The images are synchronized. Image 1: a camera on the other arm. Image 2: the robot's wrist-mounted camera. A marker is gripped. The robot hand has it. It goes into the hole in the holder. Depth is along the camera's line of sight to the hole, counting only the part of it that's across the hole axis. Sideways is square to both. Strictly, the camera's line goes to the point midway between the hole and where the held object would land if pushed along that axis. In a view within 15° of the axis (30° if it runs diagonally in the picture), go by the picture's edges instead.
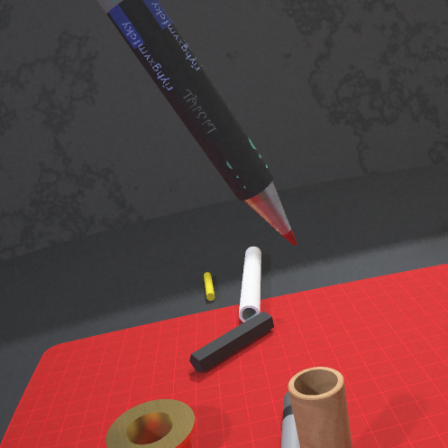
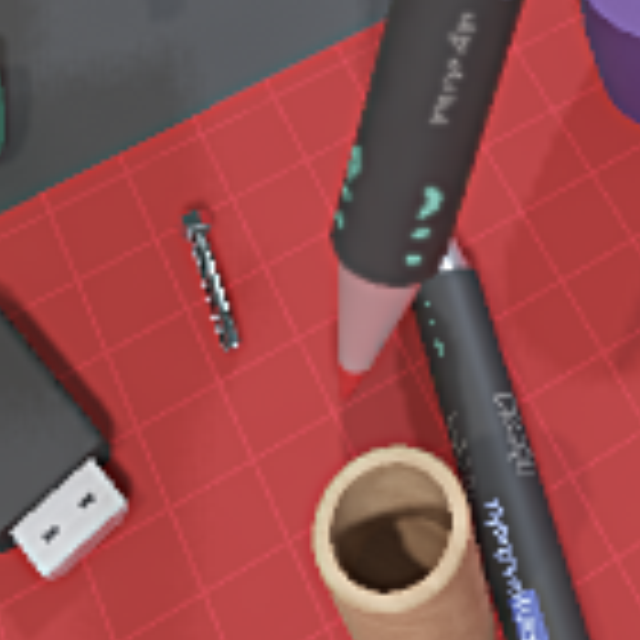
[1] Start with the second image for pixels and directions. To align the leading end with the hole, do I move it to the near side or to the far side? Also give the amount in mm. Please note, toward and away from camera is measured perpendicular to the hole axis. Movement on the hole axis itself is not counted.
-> 0.7 mm to the far side
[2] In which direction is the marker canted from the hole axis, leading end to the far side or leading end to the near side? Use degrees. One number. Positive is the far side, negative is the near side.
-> -14
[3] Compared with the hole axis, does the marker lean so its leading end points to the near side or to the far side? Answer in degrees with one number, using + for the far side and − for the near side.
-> -14
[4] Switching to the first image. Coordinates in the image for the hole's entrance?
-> (315, 381)
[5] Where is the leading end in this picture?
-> (295, 244)
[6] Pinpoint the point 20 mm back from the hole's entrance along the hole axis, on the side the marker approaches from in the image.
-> (307, 328)
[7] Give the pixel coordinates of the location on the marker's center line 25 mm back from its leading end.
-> (248, 177)
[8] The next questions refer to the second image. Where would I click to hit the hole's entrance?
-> (390, 526)
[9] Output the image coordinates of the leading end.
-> (344, 395)
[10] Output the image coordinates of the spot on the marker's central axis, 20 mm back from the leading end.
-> (385, 253)
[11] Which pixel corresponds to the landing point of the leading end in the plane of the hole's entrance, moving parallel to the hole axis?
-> (392, 532)
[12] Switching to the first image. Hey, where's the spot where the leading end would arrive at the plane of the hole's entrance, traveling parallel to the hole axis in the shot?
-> (315, 380)
